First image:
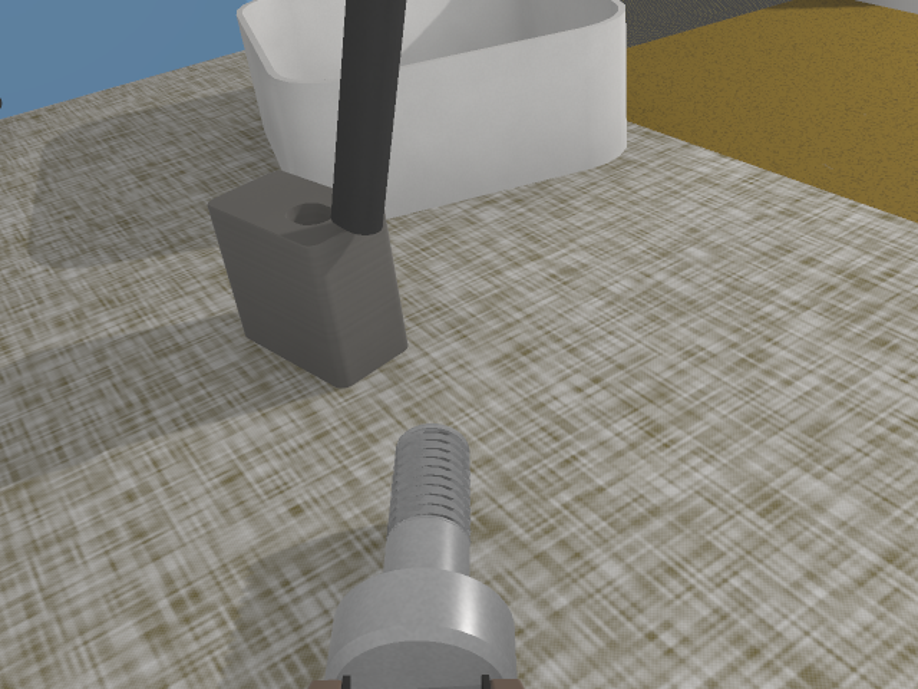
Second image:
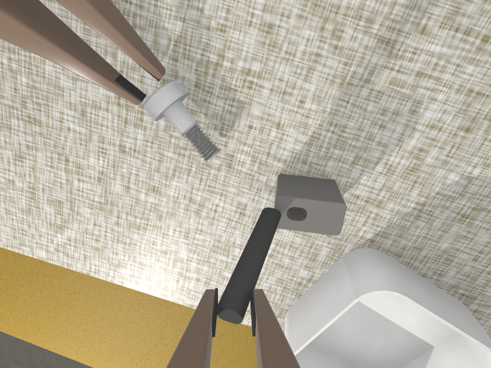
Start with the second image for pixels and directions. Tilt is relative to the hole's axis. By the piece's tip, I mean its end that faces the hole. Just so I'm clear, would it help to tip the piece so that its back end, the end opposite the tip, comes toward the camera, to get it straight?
Yes

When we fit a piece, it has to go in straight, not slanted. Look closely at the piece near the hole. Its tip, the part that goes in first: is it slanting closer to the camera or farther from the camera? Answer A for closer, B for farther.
A

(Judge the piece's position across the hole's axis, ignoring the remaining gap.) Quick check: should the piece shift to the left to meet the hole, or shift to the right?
It should shift to the right.

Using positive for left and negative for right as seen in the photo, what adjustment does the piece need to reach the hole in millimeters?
-17.0 mm

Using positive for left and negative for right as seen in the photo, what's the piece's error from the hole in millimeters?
+17.0 mm

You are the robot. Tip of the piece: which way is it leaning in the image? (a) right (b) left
a
